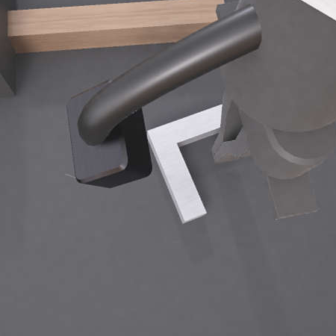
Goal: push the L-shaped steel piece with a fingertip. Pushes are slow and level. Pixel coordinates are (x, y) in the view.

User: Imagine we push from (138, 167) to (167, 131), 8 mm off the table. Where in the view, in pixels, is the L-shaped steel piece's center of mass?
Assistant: (198, 144)

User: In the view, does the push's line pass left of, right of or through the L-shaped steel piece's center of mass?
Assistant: Left of it

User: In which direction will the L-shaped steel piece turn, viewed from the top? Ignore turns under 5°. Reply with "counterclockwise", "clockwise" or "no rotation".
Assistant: clockwise
